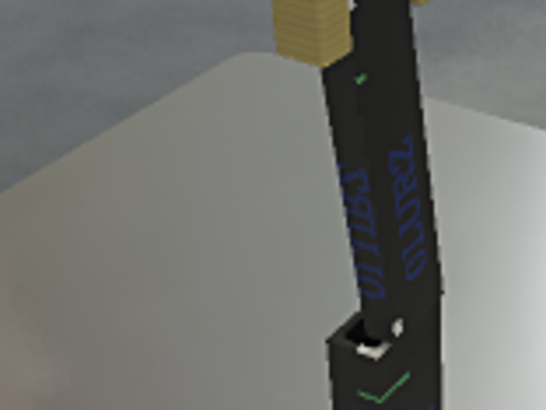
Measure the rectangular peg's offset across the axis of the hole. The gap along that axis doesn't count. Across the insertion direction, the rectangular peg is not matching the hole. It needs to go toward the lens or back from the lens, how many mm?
Back from the lens, 3 mm.
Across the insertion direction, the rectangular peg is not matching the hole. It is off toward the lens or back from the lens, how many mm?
Toward the lens, 3 mm.
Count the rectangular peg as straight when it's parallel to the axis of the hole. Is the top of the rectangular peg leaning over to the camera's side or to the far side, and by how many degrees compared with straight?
To the camera's side, 4 degrees.
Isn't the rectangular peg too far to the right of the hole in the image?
Yes
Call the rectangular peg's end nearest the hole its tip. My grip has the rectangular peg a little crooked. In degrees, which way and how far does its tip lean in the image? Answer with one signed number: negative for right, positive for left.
-5°
